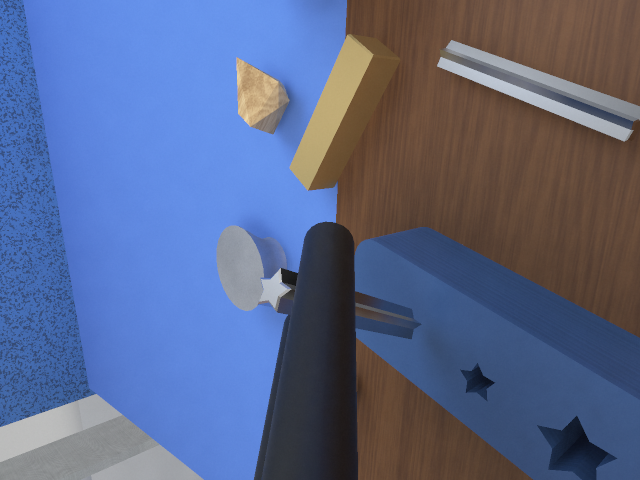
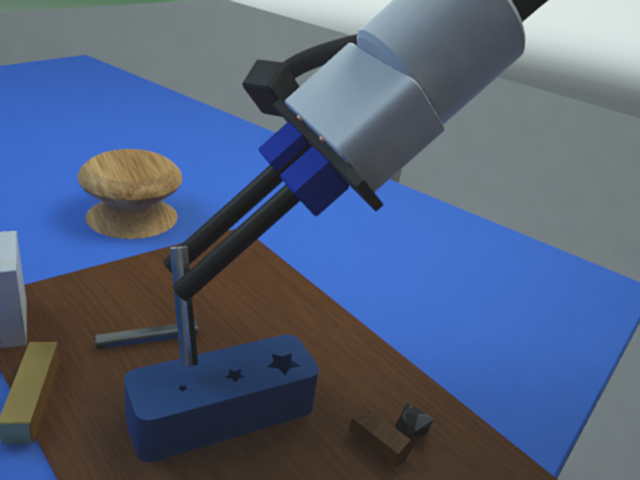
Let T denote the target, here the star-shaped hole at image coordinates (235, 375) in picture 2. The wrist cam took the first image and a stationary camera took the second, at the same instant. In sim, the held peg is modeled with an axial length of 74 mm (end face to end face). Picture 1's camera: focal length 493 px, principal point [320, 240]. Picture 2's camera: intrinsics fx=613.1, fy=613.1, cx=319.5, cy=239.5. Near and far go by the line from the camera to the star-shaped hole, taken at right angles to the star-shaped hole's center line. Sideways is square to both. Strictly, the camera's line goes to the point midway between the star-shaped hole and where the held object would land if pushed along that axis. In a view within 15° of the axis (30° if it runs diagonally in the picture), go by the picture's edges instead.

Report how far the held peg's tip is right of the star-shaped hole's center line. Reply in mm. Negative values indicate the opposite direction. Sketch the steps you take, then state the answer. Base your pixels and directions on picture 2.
Tip at [189, 365], star-shaped hole at [235, 375]
Gap along the axis ≈ 8.6 mm
Pushed straight in, it lands at [189, 375]
Its miss has a component of 45.2 px left
Scale that way ≈ 1.62 px/mm
Offset = 45.2 / 1.62 = 27.9 mm
=> -27.9

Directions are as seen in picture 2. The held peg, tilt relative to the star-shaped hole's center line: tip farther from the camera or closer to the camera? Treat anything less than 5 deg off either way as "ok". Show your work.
If it were straight, the held peg would be seen about 48° from end-on
It's seen about 74° from end-on
Its tail end leans 74 - 48 = 26° farther from the camera, so its tip points closer to the camera
=> closer

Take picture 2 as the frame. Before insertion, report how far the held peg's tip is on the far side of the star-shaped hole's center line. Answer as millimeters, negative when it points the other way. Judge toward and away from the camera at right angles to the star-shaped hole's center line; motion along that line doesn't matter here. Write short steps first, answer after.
Picture 2: tip at [189, 365], star-shaped hole at [235, 375]
Picture 1: tip at [407, 324], star-shaped hole at [476, 381]
Let g be the gap along the axis, d the offset away from picture 2's camera, and s the offset to the right in picture 2
s ≈ -28.0 mm
In picture 2 it looks 4.6 mm out along the axis: 0.73 g + 0.68 d + 0.03 s = 4.6
In picture 1 it looks 8.3 mm out along the axis: 0.64 g - 0.77 d - 0.07 s = 8.3
Solving: g = 8.5 mm, d = -1.1 mm
=> -1.1

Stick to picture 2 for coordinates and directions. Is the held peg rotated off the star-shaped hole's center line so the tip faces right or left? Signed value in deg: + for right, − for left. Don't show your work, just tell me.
+8
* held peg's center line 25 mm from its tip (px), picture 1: [373, 315]
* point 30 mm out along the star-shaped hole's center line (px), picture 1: [422, 416]
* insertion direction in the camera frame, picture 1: [0.75, -0.16, 0.65]
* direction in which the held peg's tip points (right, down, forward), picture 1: [0.57, 0.24, 0.78]
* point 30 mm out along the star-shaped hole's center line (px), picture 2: [237, 338]
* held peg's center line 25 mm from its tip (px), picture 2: [186, 325]
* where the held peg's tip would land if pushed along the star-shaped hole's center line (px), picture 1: [422, 317]

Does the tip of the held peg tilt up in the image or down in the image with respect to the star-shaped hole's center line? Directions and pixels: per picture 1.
down

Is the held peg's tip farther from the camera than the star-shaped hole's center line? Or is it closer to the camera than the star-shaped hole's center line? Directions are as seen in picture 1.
farther

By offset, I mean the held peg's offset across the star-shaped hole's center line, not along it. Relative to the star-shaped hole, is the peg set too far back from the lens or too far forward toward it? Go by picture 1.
Too far back from the lens, 6.9 mm.
